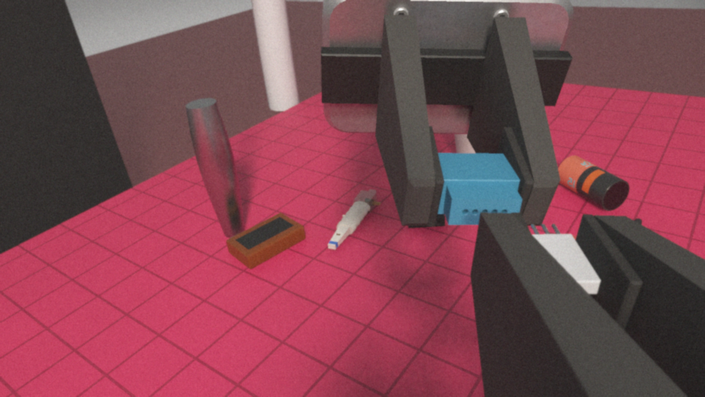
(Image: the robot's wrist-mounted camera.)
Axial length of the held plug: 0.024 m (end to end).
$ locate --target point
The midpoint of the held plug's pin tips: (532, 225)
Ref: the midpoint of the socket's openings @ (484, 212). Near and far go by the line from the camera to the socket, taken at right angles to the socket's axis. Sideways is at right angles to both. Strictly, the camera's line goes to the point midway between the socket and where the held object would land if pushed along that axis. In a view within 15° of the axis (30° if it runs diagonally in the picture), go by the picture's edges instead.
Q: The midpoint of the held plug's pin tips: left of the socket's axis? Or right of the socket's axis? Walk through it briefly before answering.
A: Tip at (532, 225), socket at (484, 212)
Gap along the axis ≈ 5.3 mm
Pushed straight in, it lands at (525, 214)
Its miss has a component of 35.4 px right
Scale that way ≈ 3.99 px/mm
Offset = 35.4 / 3.99 = 8.9 mm
=> right

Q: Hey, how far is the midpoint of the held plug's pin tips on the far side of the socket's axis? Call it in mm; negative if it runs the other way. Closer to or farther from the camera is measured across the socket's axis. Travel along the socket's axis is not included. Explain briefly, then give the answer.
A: Tip at (532, 225), socket at (484, 212)
Gap along the axis ≈ 5.3 mm
Pushed straight in, it lands at (525, 214)
Its miss has a component of 19.6 px away from the camera
Scale that way ≈ 3.14 px/mm
Offset = 19.6 / 3.14 = 6.2 mm
=> 6.2

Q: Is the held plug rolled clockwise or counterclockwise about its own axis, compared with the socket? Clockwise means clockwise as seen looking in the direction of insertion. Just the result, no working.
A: counterclockwise

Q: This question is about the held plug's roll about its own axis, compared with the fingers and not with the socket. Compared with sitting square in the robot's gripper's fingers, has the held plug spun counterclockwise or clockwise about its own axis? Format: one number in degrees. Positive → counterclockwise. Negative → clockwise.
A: 3
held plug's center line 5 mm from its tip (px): (538, 236)
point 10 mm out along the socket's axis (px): (495, 234)
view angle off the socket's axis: 36°
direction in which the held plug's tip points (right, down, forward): [0.02, -0.50, 0.87]
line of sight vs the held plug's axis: 37°
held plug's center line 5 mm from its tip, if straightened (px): (539, 237)
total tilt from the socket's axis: 3°
